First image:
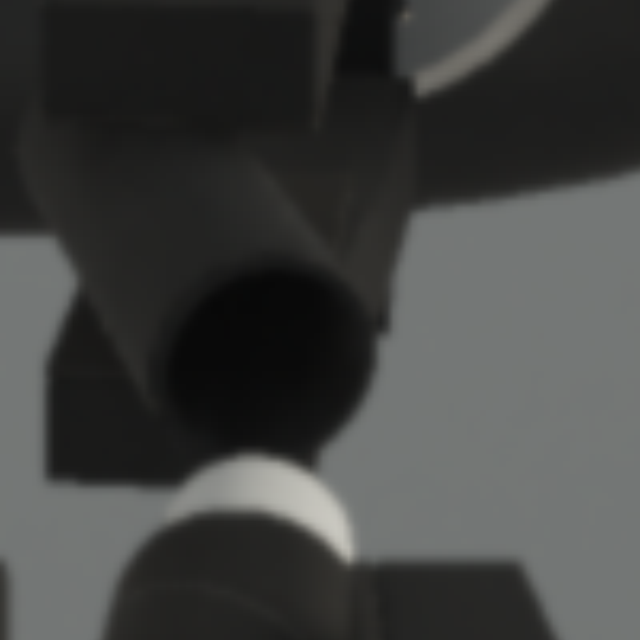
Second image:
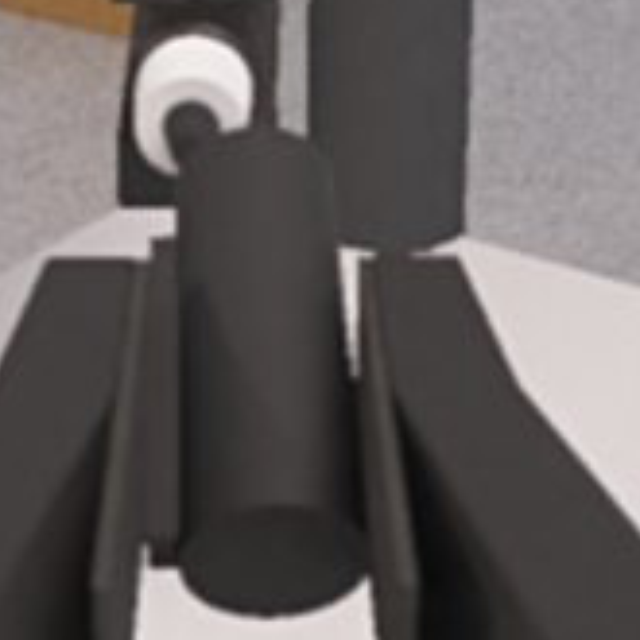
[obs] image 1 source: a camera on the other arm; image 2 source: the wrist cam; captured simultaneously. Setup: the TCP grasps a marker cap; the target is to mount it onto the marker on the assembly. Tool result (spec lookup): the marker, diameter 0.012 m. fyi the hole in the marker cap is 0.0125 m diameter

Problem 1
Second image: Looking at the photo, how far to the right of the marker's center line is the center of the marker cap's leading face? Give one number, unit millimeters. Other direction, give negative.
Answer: 6.3
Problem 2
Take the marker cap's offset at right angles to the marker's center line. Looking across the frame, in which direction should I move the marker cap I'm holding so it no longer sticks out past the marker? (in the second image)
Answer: To the left.
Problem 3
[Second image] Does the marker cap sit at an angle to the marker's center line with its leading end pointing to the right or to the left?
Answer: left
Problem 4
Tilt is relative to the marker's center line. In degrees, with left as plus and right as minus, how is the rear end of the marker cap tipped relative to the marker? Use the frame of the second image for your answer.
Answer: -3°
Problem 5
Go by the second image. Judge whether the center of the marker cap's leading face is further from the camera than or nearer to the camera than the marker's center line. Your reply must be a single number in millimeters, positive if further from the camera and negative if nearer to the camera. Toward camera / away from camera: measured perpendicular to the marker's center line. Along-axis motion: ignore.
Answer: 0.2
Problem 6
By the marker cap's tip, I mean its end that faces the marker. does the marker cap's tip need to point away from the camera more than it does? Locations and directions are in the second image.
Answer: yes
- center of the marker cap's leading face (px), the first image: [265, 364]
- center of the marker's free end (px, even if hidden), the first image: [265, 497]
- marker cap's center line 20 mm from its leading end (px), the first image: [181, 240]
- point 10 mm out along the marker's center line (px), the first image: [277, 427]
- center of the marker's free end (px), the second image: [188, 153]
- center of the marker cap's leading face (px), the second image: [253, 180]
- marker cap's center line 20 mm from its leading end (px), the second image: [263, 354]
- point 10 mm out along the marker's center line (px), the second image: [185, 199]
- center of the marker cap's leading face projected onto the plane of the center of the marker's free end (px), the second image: [253, 157]
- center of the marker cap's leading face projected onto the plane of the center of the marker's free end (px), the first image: [258, 399]
